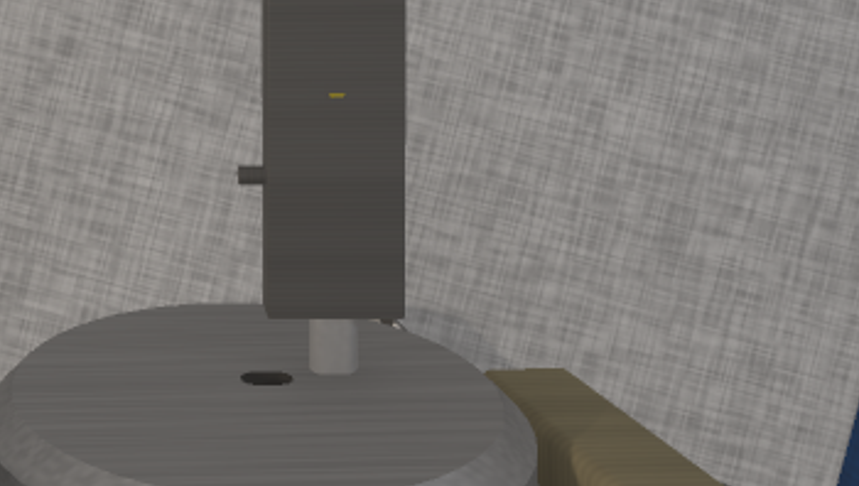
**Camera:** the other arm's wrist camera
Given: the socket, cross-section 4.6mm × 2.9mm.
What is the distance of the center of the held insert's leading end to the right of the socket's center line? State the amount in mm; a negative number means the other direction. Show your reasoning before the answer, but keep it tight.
Tip at [332, 368], socket at [266, 378]
Gap along the axis ≈ 0.2 mm
Pushed straight in, it lands at [332, 370]
Its miss has a component of 66.1 px to the right
Scale that way ≈ 11.59 px/mm
Offset = 66.1 / 11.59 = 5.7 mm
=> 5.7
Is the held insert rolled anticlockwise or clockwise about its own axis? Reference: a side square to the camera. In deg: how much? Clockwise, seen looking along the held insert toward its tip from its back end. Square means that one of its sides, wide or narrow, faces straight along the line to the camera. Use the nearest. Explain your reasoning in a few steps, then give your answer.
Across its tip, its midline runs from [309, 368] to [356, 368]
Square to the camera, that would run from [308, 366] to [356, 370]
So it's rolled about 11° anticlockwise
=> 11° anticlockwise
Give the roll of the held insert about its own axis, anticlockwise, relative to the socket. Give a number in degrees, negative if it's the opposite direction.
-3
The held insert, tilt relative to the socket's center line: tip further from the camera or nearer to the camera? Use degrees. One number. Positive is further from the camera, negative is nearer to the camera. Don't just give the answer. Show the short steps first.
If it were straight, the held insert would be seen about 69° from end-on
It's seen about 67° from end-on
Its back end leans 69 - 67 = 2° nearer to the camera, so its tip points further from the camera
=> 2
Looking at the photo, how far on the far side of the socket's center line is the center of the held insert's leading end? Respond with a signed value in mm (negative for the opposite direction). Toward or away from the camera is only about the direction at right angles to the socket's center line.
2.6
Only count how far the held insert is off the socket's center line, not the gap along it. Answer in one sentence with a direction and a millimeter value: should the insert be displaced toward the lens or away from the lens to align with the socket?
It should be displaced 2.6 mm toward the lens.
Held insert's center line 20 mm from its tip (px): [332, 147]
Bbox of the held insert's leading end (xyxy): [308, 362, 356, 374]
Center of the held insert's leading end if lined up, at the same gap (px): [266, 376]
